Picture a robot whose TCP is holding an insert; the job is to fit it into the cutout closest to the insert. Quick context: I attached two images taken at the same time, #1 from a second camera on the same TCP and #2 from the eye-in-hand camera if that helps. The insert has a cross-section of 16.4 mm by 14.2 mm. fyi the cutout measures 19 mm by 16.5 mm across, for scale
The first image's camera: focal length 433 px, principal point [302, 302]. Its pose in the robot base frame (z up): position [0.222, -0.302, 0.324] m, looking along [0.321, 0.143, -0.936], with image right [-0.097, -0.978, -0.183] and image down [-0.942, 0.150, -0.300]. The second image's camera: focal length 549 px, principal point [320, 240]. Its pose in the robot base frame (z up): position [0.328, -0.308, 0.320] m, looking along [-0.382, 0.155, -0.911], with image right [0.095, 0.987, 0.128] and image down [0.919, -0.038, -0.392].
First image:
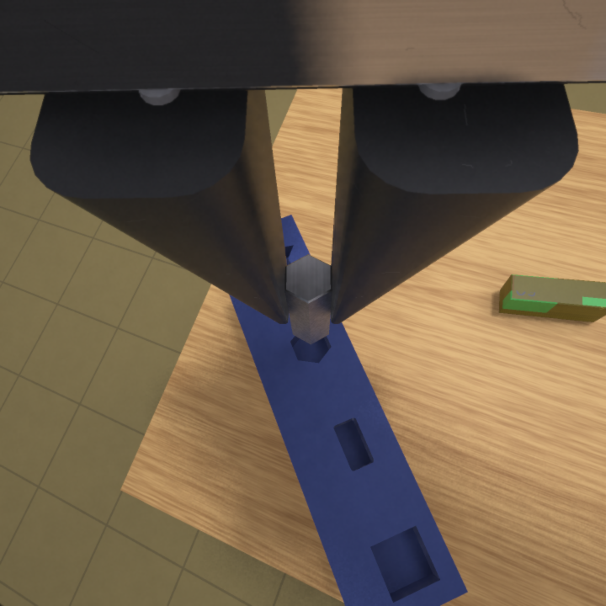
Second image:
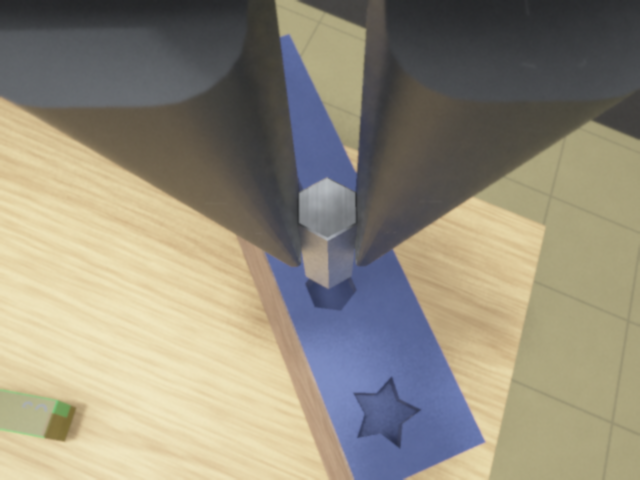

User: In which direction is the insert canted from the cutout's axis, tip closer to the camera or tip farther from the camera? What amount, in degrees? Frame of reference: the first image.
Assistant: 0°

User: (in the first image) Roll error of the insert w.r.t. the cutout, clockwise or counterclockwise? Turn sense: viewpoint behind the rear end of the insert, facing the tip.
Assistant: Clockwise

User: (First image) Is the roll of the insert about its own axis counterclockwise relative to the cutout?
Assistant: No

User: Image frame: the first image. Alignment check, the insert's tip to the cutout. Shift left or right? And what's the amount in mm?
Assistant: 0.5 mm left
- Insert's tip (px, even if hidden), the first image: [310, 325]
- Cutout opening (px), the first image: [310, 344]
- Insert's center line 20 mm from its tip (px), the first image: [309, 307]
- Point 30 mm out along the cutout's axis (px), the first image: [309, 323]
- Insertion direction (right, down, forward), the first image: [0.03, 0.36, 0.93]
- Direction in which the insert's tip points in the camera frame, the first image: [0.03, 0.36, 0.93]
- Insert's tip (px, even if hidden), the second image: [328, 264]
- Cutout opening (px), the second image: [330, 286]
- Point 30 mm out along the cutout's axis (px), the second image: [330, 262]
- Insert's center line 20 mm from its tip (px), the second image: [328, 242]
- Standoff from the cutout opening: 27.8 mm
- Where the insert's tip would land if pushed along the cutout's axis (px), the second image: [329, 286]
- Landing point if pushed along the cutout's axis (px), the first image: [311, 344]

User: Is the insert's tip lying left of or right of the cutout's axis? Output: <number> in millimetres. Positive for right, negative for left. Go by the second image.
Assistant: -0.6
